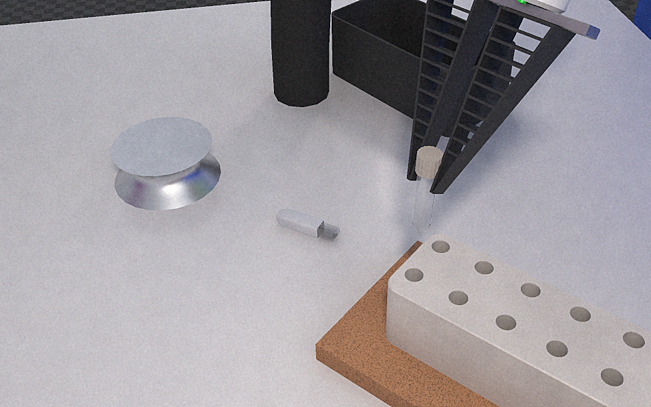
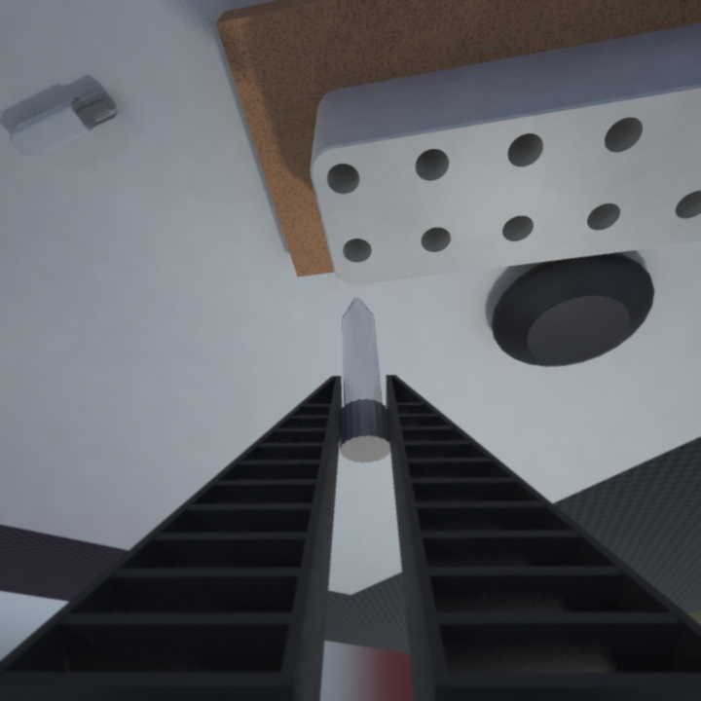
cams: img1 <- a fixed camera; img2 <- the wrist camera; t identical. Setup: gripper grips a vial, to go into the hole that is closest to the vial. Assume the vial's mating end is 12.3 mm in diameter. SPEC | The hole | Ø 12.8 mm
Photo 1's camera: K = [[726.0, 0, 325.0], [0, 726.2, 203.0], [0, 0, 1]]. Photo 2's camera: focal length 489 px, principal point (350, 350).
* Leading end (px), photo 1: (420, 234)
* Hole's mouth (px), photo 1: (414, 274)
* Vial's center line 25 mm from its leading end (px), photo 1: (423, 205)
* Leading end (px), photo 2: (357, 300)
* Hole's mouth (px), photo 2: (357, 250)
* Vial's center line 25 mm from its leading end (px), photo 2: (359, 348)
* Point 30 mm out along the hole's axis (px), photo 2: (357, 296)
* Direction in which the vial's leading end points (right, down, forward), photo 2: [-0.03, -0.74, 0.67]
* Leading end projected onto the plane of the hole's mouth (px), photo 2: (356, 245)
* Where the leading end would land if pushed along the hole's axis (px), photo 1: (416, 272)

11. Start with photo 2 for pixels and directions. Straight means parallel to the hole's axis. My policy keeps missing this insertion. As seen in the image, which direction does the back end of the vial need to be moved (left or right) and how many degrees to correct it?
Left, 2 degrees

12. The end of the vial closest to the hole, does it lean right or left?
It leans left.

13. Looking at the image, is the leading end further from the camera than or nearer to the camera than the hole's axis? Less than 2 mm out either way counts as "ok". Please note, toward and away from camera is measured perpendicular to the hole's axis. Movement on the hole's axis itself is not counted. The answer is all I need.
Nearer

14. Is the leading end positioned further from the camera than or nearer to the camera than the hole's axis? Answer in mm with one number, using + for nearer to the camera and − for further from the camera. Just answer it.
2.9

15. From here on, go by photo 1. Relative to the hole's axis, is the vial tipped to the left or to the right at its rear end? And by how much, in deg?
2° right

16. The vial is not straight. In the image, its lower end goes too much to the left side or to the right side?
left

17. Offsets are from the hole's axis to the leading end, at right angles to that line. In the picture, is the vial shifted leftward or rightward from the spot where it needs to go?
It's shifted rightward.

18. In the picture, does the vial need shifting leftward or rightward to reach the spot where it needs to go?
It needs shifting leftward.
